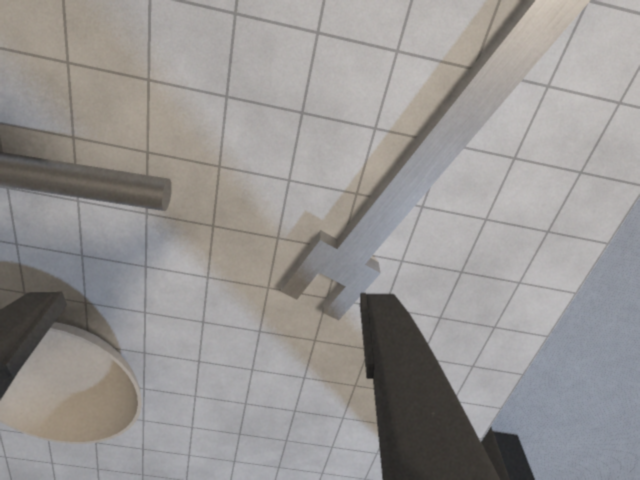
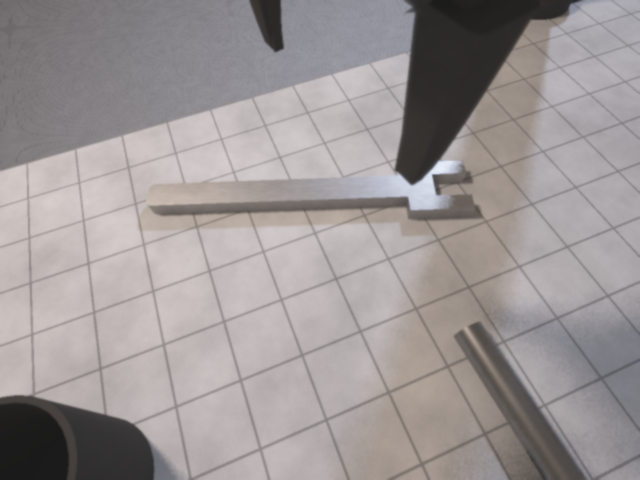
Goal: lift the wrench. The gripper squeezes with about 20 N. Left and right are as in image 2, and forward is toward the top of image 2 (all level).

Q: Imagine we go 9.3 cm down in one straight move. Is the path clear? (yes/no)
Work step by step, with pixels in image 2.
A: Path of the gripper's tip: (332, 102) to (333, 234)
Height above the table: 19.1 cm to 9.8 cm
Nothing is in the way.
Answer: yes
